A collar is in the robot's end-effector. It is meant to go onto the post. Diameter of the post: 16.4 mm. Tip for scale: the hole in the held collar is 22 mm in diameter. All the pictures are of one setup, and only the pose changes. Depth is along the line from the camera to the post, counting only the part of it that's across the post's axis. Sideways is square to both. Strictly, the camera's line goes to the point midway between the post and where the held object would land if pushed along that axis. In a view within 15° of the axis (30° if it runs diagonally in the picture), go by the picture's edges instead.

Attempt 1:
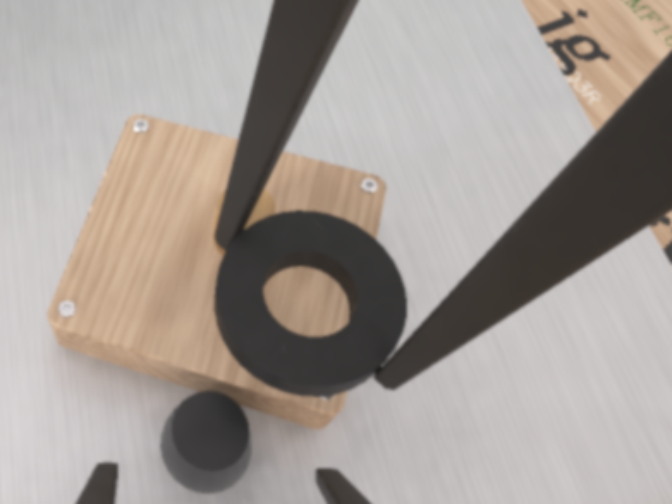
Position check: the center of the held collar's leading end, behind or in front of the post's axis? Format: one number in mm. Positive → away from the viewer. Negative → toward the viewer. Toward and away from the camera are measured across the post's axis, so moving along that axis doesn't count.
-24

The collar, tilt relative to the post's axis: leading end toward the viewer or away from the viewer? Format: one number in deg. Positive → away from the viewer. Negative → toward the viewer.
-1

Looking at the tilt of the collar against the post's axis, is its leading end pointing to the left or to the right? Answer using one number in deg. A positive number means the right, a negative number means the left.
+2

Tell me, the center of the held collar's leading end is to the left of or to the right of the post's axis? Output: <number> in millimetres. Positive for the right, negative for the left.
+22
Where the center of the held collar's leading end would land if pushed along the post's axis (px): (300, 313)

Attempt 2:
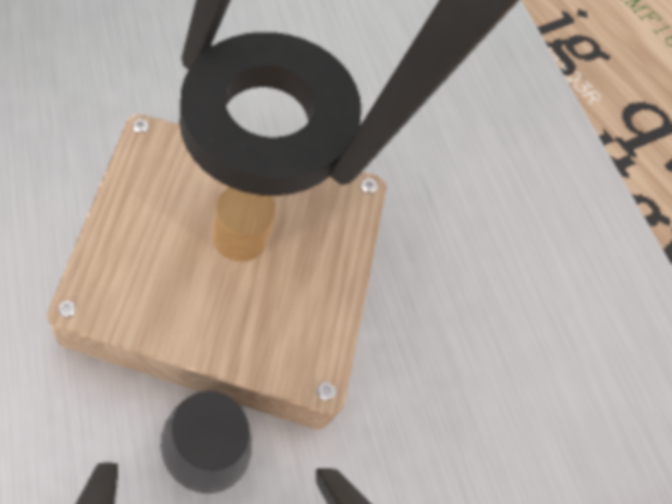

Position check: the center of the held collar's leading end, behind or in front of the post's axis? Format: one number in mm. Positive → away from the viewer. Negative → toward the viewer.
+15

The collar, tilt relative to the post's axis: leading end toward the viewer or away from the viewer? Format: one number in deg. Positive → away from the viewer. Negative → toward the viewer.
0

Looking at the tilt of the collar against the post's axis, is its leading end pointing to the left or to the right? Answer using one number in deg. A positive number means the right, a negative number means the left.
0
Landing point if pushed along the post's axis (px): (255, 164)

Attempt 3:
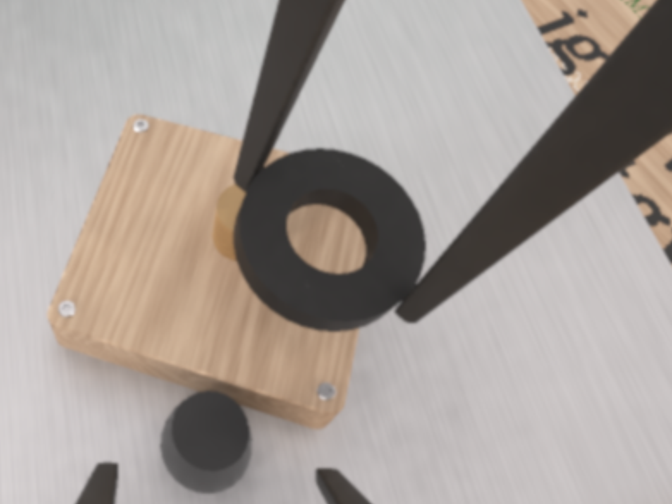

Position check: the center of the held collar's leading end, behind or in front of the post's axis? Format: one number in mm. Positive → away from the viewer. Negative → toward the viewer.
-9

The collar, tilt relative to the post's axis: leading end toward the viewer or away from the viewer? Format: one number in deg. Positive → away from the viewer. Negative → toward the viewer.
+2

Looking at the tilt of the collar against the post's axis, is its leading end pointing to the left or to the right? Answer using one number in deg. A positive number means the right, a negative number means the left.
-5

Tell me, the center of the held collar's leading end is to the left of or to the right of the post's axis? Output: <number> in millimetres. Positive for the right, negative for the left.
+21
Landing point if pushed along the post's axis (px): (313, 262)
